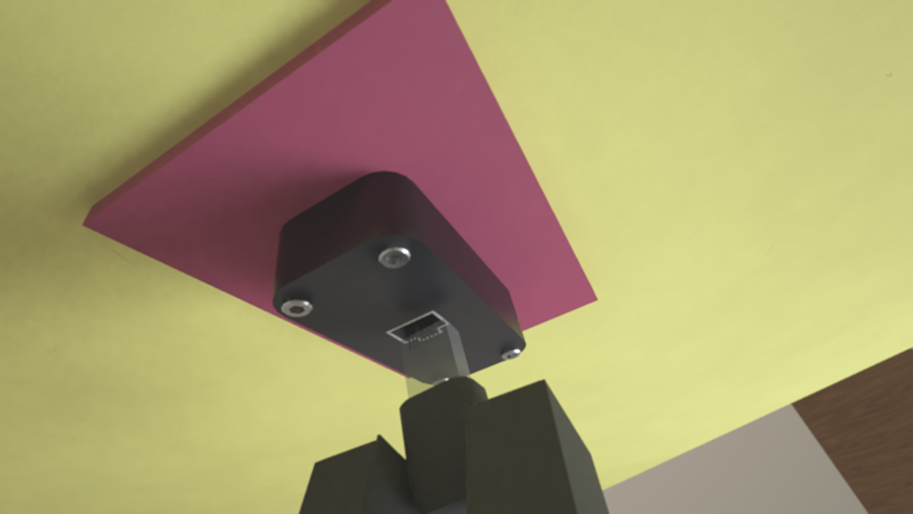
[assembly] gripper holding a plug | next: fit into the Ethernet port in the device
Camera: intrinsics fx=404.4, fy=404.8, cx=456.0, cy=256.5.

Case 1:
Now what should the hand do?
Swing the plug's tail end 2° left and 6° away from the camera, pivoting on its tip. Shift the plug 2.2 mm left and 4.0 mm away from the camera. Then slide it straight in.
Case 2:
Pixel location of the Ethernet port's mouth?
(418, 327)
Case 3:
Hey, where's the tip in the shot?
(429, 335)
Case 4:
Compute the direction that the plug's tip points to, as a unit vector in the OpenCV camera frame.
[-0.22, -0.69, 0.69]
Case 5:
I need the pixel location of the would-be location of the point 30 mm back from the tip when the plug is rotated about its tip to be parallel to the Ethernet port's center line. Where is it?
(453, 483)
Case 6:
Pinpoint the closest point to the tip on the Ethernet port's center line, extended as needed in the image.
(421, 345)
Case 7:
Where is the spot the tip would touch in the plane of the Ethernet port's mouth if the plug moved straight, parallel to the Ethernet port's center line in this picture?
(426, 317)
